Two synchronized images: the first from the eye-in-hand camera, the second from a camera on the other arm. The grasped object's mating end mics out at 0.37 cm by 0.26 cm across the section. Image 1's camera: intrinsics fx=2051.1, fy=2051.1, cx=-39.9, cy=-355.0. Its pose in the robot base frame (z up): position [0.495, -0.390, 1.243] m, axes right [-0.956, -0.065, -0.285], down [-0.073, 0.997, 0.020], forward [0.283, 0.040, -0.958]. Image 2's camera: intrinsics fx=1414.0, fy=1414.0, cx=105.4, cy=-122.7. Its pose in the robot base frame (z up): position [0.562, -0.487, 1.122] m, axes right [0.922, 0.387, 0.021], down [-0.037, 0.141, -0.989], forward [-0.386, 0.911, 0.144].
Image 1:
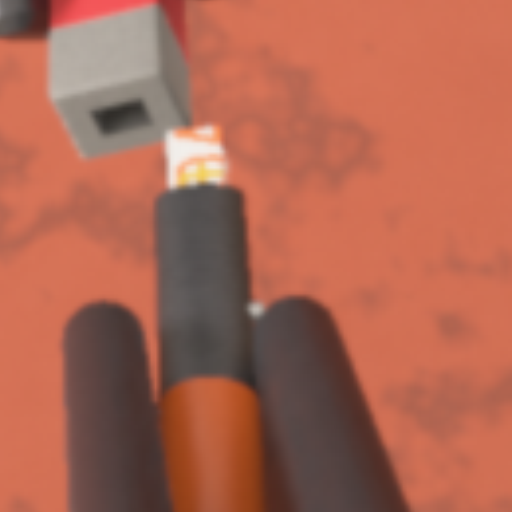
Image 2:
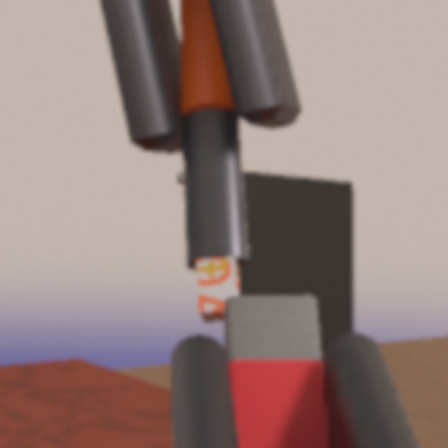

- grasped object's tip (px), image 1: (196, 141)
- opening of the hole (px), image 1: (121, 117)
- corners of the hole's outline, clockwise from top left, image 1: (89, 111), (141, 98), (154, 124), (102, 137)
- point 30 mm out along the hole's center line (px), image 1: (133, 502)
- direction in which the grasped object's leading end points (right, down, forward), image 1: [0.06, -0.52, 0.85]
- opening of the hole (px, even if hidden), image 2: (268, 312)
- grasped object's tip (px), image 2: (220, 316)
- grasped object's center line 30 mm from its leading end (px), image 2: (207, 59)
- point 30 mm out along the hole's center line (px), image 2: (249, 60)
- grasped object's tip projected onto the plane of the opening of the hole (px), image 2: (220, 327)
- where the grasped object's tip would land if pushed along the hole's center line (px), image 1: (195, 129)
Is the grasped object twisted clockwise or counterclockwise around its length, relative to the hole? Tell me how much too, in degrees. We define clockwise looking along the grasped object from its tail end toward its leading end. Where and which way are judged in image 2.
clockwise, 10°
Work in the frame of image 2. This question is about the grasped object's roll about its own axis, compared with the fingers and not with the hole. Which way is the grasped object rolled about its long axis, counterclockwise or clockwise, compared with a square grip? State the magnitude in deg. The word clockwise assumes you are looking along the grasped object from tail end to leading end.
counterclockwise, 9°
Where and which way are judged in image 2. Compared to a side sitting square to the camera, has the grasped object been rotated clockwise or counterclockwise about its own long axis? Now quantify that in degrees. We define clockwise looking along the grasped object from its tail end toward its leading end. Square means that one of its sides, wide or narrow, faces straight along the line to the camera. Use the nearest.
Can't tell exactly from this view: probably between 22° clockwise and 12° counterclockwise. A closer look or another angle would help.
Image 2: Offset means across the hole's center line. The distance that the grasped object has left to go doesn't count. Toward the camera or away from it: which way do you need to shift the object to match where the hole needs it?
Toward
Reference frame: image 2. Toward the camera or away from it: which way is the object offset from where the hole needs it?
Away
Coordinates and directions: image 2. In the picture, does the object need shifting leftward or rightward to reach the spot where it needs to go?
It needs shifting rightward.
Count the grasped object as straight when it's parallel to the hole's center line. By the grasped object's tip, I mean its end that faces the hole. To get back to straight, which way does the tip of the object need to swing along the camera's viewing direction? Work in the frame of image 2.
Toward the camera
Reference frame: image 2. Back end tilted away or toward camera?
toward
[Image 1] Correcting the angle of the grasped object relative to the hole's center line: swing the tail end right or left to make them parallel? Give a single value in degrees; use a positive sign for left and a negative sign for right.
-1
